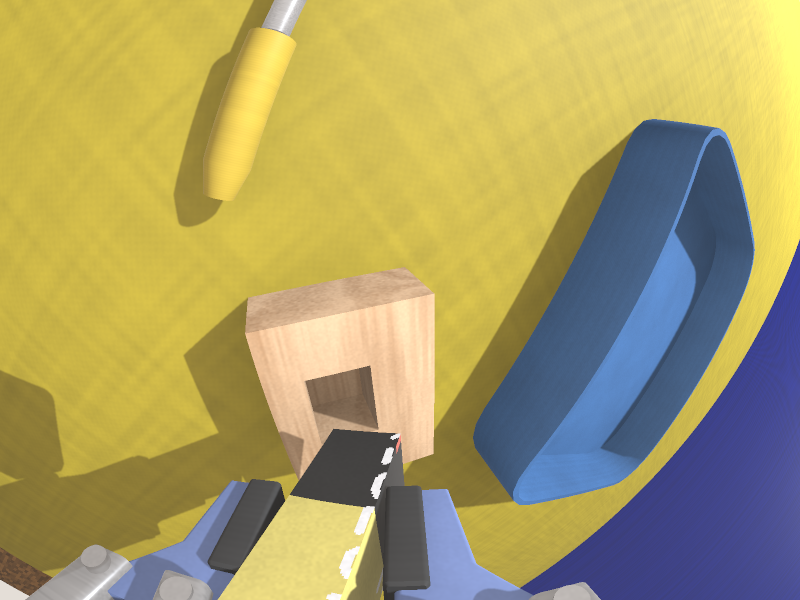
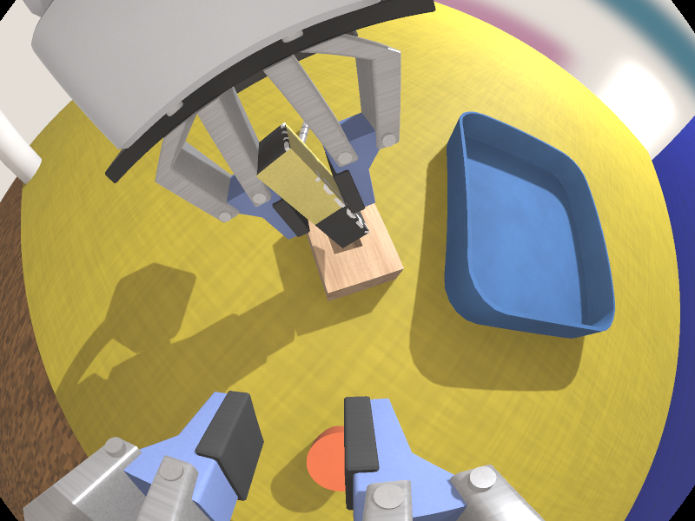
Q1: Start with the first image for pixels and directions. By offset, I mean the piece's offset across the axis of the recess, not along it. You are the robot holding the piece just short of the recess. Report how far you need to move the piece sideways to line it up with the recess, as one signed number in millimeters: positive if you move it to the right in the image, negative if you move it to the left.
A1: -1.1 mm

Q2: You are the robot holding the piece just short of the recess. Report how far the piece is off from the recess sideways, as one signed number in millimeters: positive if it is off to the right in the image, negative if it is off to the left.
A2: +1.1 mm

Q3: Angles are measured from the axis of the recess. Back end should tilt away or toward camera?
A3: away

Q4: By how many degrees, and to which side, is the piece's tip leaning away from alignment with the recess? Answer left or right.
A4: 27 degrees, right

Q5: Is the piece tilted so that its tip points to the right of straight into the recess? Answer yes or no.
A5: yes

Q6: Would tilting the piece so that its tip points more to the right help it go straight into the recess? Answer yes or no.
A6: no

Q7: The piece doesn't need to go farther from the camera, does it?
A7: No, it doesn't.

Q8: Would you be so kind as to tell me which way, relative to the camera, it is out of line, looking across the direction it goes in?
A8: Away from the camera
